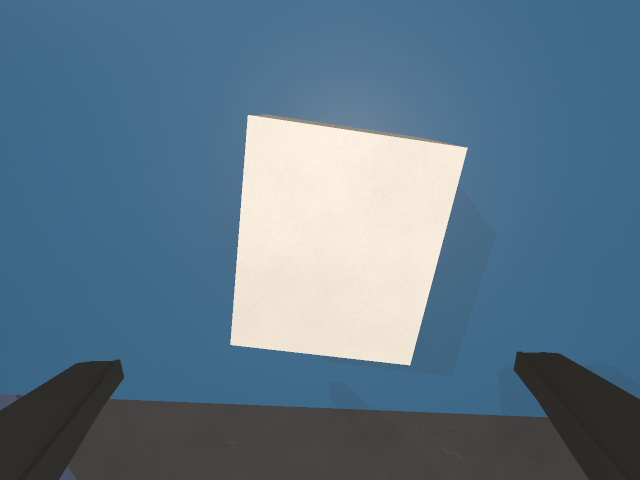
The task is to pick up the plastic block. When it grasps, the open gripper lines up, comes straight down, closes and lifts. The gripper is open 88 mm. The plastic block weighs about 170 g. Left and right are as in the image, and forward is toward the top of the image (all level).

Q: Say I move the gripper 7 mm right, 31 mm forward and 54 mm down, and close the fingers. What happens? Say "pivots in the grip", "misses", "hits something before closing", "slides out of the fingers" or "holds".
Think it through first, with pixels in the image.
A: Open fingertips: [206, 186] and [467, 182]
Their height above the table: 23 mm
Way in: clear.
The fingers overlap it by 21 mm from their tips.
Width at the pads: 60 mm
Once gripped, the pads press on it about 10° from head-on.
Weight: about 170 g
Center of mass: [334, 232], 18 mm horizontally from the middle of where it's gripped
The pads can hold that.
Answer: holds
